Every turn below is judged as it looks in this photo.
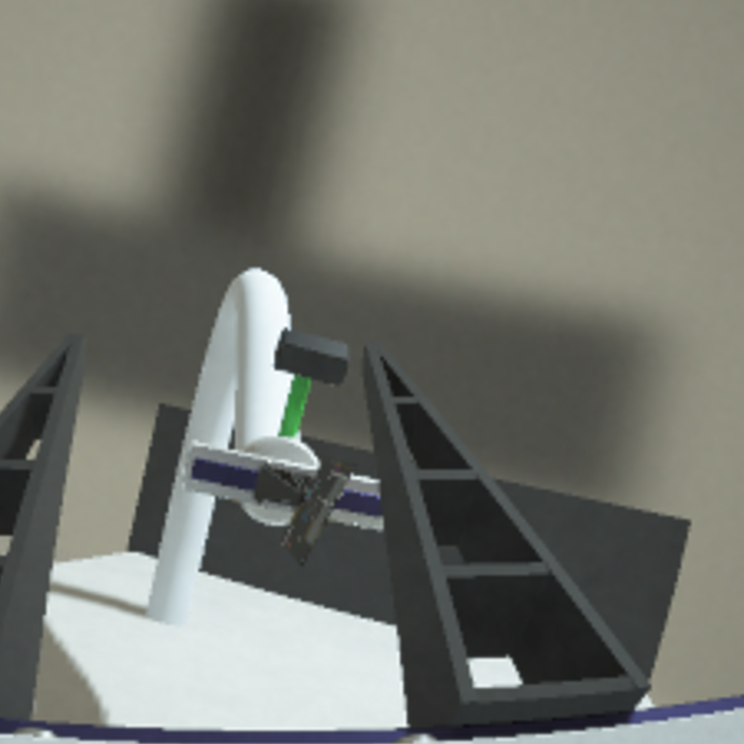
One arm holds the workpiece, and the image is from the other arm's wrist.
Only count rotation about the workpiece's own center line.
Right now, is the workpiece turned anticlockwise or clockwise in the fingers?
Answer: Clockwise

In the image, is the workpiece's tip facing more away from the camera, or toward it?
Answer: Toward

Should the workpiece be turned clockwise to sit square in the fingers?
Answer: No
